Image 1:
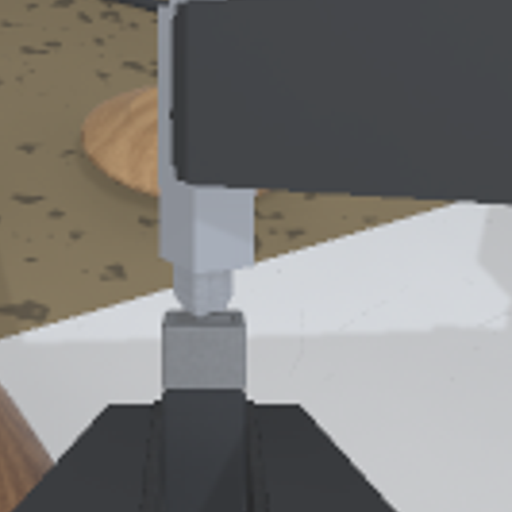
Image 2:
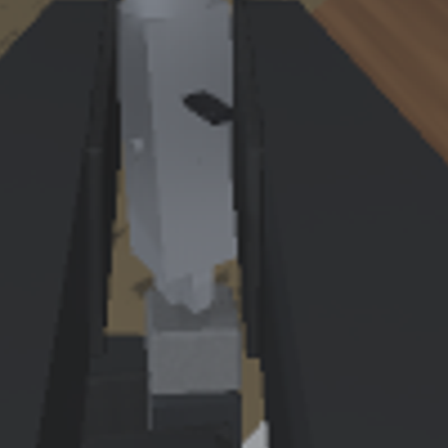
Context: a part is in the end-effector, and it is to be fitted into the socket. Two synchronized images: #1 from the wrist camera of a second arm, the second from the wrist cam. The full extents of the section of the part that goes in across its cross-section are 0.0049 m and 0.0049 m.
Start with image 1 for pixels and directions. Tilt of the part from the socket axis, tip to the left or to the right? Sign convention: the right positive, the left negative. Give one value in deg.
0
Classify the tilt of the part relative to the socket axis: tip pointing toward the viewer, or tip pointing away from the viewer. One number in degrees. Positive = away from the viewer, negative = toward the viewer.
3
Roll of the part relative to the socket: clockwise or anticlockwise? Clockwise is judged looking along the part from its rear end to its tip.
anticlockwise
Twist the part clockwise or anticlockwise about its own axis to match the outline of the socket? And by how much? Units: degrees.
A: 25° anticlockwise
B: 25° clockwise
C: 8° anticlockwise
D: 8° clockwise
B
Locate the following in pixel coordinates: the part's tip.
x=205, y=311
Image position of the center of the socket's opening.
x=204, y=317
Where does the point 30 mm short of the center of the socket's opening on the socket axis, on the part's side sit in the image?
x=204, y=5
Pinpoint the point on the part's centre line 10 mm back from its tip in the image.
x=205, y=211
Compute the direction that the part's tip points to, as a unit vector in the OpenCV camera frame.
[0.00, 0.97, 0.25]
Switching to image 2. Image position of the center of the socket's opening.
x=191, y=308
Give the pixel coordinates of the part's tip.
x=191, y=302
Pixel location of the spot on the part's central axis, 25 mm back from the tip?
x=172, y=47
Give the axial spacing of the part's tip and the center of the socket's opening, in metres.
0.0007 m
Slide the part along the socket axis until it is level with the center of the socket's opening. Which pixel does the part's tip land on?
x=191, y=309
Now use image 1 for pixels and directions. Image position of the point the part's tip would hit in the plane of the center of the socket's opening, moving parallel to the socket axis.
x=205, y=318
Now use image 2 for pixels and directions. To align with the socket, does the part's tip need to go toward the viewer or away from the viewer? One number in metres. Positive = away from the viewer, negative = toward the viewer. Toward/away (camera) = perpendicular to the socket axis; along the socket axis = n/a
0.0002
